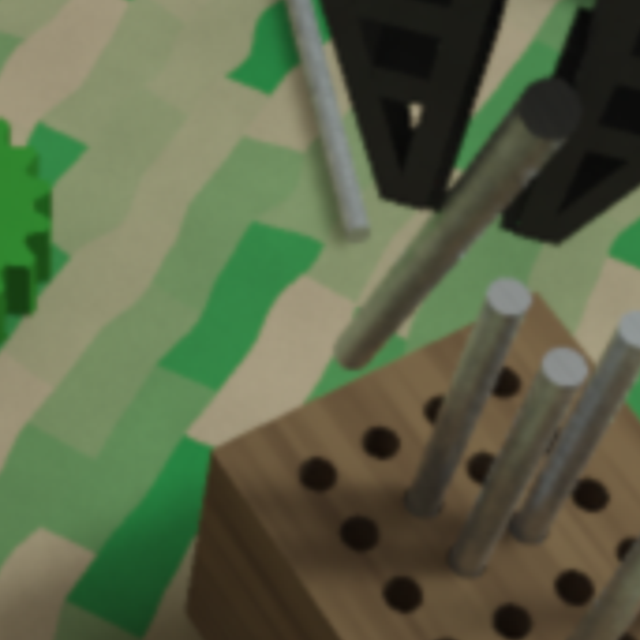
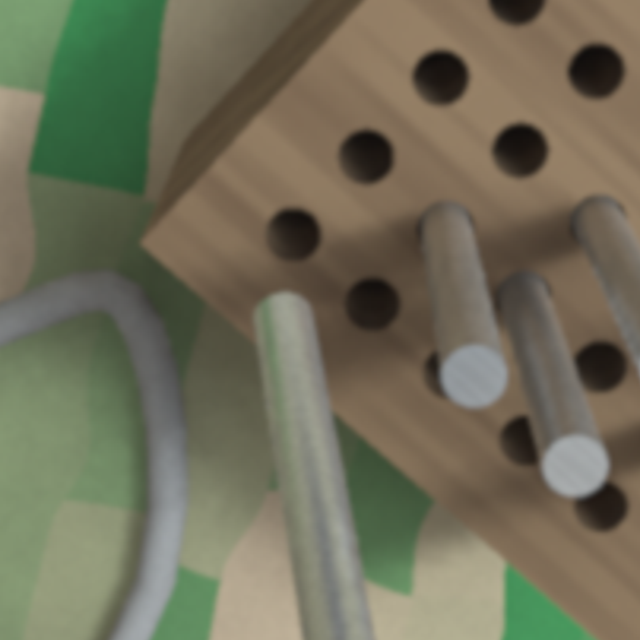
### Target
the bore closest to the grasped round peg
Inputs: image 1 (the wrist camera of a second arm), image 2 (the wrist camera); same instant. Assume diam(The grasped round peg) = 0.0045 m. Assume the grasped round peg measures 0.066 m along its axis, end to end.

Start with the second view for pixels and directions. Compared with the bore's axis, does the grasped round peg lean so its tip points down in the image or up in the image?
up

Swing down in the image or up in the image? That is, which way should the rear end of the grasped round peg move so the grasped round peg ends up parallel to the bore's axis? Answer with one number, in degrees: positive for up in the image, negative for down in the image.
19

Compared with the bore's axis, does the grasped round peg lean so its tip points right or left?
left

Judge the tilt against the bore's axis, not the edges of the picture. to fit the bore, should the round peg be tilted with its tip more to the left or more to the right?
right
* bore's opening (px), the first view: [317, 474]
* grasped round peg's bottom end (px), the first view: [353, 350]
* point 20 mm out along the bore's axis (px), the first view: [343, 383]
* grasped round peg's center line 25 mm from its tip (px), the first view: [407, 283]
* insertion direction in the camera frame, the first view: [-0.07, 0.39, 0.92]
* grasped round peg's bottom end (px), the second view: [282, 317]
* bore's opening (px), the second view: [293, 234]
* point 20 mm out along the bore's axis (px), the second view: [286, 296]
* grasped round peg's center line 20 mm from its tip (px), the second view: [312, 490]
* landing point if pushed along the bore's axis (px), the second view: [293, 232]
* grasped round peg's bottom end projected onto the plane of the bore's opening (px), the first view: [317, 472]
